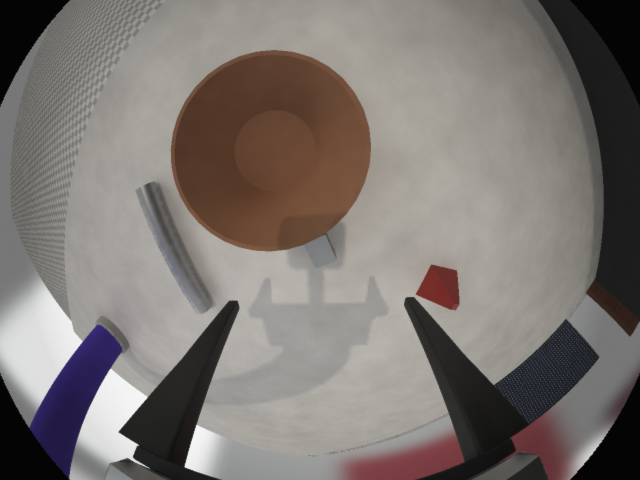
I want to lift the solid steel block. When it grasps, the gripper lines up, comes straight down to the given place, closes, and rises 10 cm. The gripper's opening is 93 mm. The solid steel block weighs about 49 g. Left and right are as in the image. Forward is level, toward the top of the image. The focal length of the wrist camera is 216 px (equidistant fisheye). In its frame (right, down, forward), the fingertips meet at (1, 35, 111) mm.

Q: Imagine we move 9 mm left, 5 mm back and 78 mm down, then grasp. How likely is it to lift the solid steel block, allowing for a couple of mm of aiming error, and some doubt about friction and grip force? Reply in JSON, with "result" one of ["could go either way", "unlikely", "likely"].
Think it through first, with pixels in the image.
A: Open fingertips: (257, 250) and (363, 248)
Their height above the table: 8 mm
Way in: clear.
The fingers overlap it by 4 mm from their tips.
Width at the pads: 22 mm
Once gripped, the pads press on it about 15° from head-on.
Weight: about 49 g
Center of mass: (320, 249), 0 mm horizontally from the middle of where it's gripped
The pads can hold that.
Answer: {"result": "likely"}
